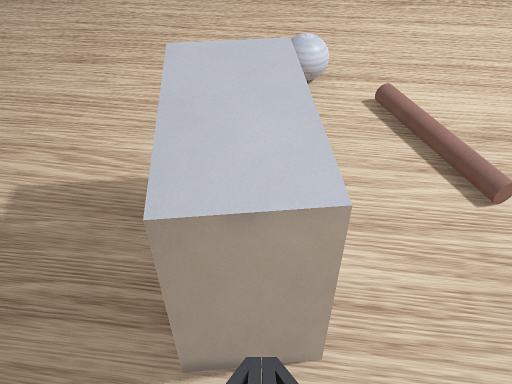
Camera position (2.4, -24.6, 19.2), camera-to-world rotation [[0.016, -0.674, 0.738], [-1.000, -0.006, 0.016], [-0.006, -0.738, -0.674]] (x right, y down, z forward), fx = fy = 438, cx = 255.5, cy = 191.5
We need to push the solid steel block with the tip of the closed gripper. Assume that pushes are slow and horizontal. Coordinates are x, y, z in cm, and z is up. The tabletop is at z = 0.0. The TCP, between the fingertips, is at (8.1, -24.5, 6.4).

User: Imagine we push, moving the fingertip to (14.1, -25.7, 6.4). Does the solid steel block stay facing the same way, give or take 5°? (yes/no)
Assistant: no
